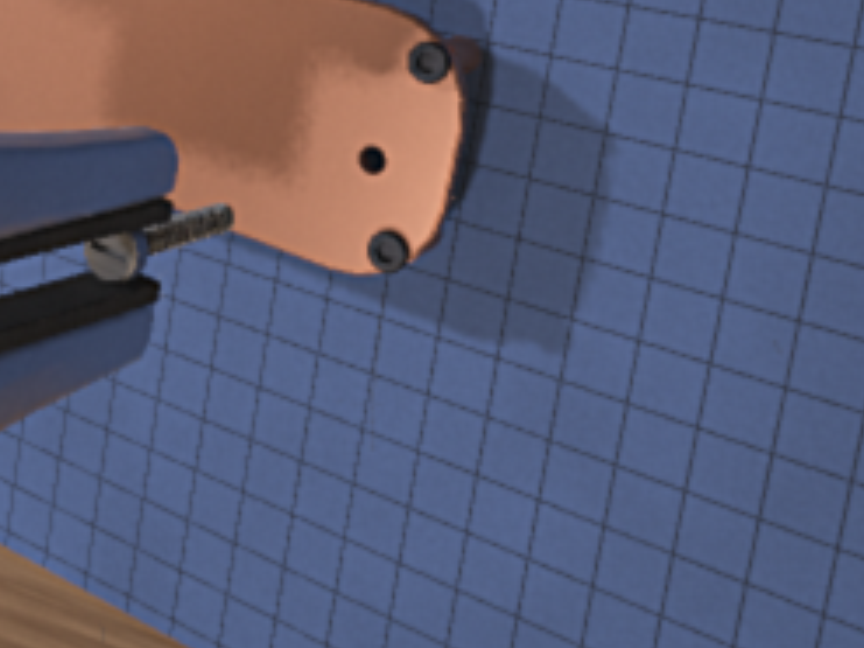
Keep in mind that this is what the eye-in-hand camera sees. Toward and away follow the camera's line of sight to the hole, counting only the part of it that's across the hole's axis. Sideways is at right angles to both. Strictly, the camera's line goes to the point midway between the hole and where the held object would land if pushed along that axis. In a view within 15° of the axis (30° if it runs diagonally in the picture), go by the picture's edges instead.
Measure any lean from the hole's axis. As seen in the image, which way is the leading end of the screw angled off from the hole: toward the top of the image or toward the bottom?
bottom
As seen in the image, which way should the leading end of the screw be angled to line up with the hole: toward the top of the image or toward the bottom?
top
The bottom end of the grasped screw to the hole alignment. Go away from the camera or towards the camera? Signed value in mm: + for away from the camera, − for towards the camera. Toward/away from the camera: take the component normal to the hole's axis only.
2.0
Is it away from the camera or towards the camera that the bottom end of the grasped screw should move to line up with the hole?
Away
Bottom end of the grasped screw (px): (223, 217)
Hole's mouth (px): (372, 160)
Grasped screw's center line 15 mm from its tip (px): (141, 241)
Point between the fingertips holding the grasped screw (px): (147, 241)
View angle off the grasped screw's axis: 31°
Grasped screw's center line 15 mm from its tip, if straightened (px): (144, 247)
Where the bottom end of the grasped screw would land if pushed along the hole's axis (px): (385, 154)
